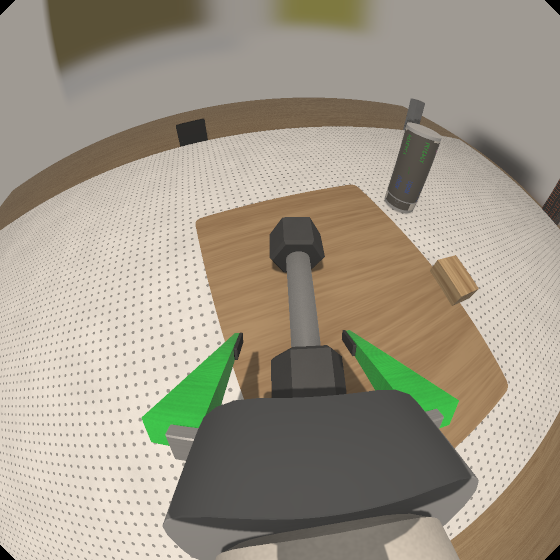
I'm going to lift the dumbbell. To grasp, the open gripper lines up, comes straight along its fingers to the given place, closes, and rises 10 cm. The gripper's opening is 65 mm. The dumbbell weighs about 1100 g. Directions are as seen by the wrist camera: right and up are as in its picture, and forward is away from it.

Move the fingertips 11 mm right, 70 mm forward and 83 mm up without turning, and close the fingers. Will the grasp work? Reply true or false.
false

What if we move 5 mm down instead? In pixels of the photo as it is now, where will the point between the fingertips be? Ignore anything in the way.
[293, 344]

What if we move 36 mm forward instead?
[290, 326]

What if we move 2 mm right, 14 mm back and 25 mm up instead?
[299, 300]

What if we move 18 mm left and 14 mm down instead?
[266, 357]
